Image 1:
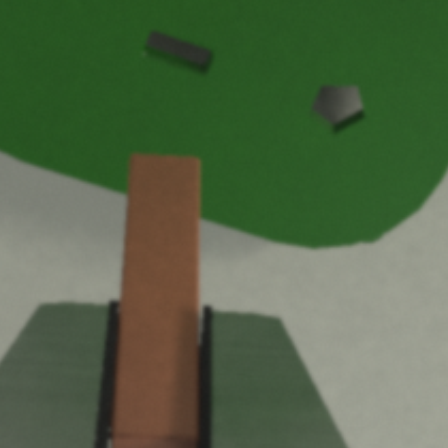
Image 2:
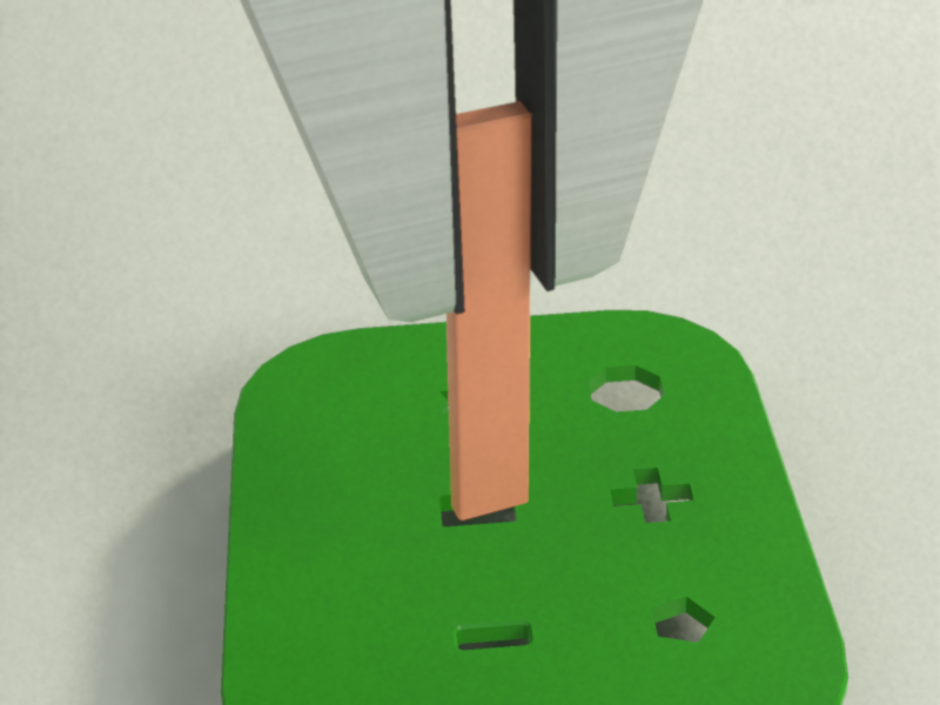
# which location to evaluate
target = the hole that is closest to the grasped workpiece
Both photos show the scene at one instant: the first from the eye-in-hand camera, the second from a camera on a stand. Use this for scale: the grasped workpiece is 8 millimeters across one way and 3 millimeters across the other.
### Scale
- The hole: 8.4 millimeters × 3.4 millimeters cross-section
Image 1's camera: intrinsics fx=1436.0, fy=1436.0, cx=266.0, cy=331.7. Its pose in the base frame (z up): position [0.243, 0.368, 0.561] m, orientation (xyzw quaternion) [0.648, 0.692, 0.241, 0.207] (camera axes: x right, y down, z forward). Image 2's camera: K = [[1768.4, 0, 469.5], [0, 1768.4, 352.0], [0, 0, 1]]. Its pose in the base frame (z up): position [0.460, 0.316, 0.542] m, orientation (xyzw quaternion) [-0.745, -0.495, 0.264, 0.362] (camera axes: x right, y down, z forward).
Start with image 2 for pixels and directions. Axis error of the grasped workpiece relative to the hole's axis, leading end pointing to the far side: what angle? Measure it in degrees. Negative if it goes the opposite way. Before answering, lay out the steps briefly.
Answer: If it were straight, the grasped workpiece would be seen about 48° from end-on
It's seen about 47° from end-on
Its rear end leans 48 - 47 = 1° to the near side, so its leading end points to the far side
Answer: +1

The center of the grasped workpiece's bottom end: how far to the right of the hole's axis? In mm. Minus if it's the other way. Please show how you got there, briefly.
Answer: Leading end at (489, 504), hole at (493, 635)
Gap along the axis ≈ 23.1 mm
Pushed straight in, it lands at (495, 655)
Its miss has a component of 1.7 px right
Scale that way ≈ 8.65 px/mm
Offset = 1.7 / 8.65 = 0.2 mm
Answer: +0.2

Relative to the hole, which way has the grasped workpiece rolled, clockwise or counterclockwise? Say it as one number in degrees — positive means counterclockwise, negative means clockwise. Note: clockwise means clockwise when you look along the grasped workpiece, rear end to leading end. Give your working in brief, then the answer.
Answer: Across its leading end, its midline runs from (454, 514) to (524, 495)
Matched to the hole, that would run from (452, 506) to (527, 502)
So it's rolled about 16° counterclockwise
Answer: +16

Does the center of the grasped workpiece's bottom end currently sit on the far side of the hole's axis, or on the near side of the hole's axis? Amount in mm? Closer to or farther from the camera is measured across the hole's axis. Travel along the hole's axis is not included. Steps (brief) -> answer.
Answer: Image 2: leading end at (489, 504), hole at (493, 635)
Image 1: leading end at (164, 165), hole at (177, 52)
Let g be the gap along the axis, d the offset away from image 2's camera, and s the offset to the right in image 2
s ≈ 0.2 mm
In image 2 it looks 13.8 mm out along the axis: 0.7 g + 0.72 d = 13.8
In image 1 it looks 12.9 mm out along the axis: 0.44 g - 0.84 d + 0.31 s = 12.9
Solving: g = 23.0 mm, d = -3.2 mm
Answer: Near side, 3.2 mm

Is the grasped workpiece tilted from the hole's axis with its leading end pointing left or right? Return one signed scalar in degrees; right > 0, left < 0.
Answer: -1

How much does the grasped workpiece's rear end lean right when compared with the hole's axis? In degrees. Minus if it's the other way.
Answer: +1
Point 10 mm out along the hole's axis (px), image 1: (176, 89)
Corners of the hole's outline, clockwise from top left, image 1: (150, 30), (213, 52), (204, 74), (142, 53)
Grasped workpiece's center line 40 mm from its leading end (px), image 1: (156, 391)
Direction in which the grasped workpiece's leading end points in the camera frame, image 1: [-0.04, -0.62, 0.78]
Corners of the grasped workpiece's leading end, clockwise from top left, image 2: (450, 505), (519, 486), (529, 503), (459, 523)
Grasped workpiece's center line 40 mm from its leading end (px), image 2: (487, 188)
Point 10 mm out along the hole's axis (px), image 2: (490, 572)
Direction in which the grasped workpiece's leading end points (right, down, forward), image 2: [0.01, 0.79, 0.62]
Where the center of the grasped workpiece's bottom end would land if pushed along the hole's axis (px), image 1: (169, 73)

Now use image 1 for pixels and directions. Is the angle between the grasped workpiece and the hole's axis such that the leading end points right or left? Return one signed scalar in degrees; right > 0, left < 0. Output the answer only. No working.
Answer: -1

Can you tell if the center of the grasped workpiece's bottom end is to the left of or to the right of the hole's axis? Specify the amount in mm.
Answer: Left, 0.9 mm

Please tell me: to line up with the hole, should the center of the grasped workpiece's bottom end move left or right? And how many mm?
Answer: Right, 0.9 mm
